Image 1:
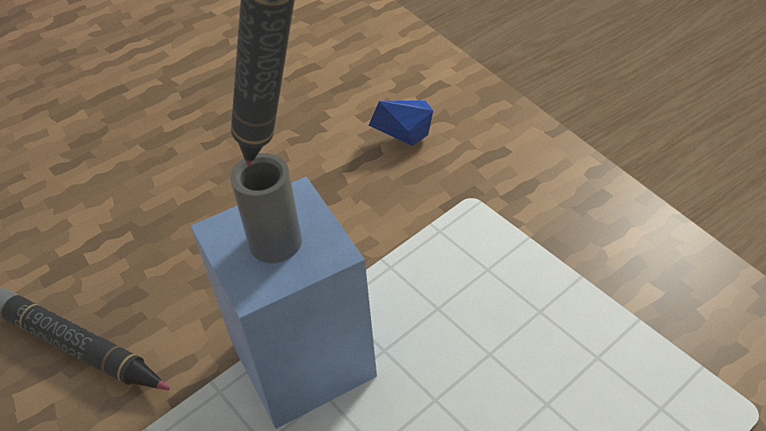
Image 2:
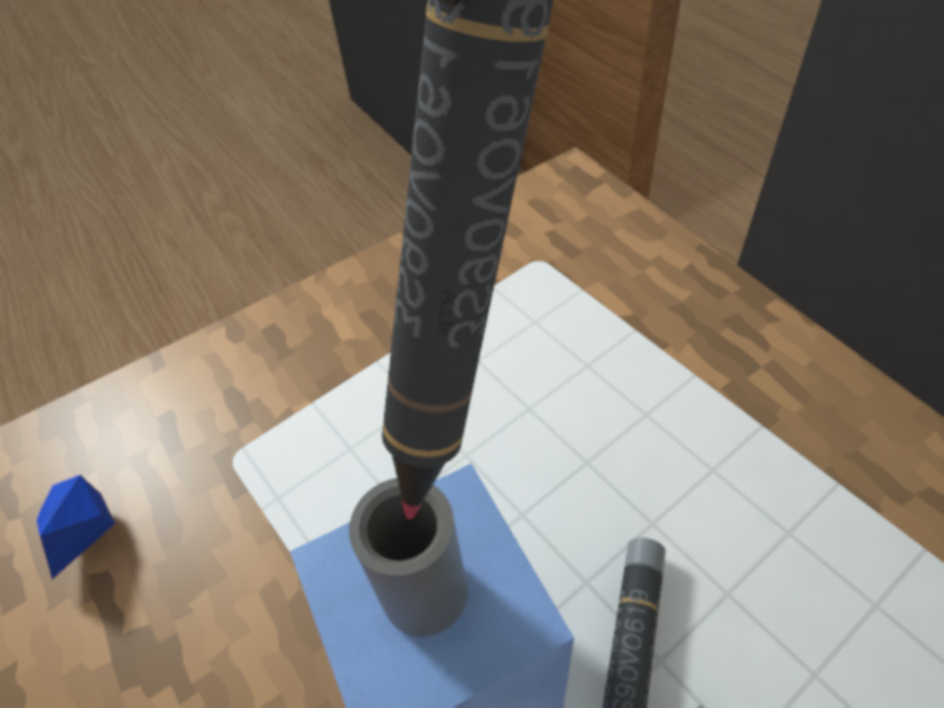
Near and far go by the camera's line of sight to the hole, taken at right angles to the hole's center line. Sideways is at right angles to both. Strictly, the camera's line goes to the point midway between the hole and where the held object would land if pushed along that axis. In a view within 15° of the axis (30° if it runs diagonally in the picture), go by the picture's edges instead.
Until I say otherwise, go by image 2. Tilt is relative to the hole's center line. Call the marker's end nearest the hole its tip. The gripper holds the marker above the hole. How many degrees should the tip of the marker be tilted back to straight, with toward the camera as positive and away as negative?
-9.2°
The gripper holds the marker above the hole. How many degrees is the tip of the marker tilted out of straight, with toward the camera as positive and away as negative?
+9.2°
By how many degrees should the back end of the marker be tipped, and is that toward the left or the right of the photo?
16.8°, toward the left.
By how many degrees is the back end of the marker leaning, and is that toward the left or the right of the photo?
16.8°, toward the right.
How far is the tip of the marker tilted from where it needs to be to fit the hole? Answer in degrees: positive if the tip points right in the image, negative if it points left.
-16.8°
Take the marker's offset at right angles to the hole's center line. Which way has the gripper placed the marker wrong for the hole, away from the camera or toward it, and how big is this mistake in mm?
Toward the camera, 3.6 mm.
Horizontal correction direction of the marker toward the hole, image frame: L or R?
L
